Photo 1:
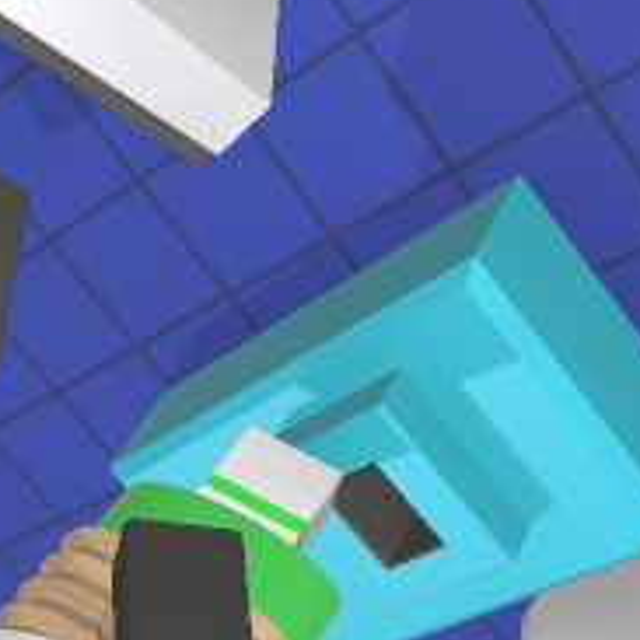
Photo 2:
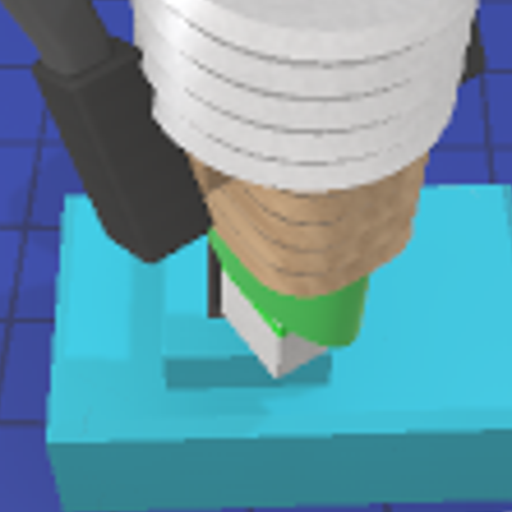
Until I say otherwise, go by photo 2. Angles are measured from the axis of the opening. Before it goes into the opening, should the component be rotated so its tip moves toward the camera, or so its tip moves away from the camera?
It should be rotated so its tip moves toward the camera.
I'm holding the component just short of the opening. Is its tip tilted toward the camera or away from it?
Away from the camera.
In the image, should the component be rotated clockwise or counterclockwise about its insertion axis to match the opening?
clockwise
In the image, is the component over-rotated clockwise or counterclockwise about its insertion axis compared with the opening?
counterclockwise
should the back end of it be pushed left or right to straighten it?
left
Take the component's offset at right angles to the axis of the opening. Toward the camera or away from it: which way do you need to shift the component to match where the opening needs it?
Away
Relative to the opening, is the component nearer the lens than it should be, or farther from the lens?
Nearer
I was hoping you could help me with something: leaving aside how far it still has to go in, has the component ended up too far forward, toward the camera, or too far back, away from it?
forward
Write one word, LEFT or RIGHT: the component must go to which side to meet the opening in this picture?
LEFT
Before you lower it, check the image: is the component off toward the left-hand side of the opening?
No
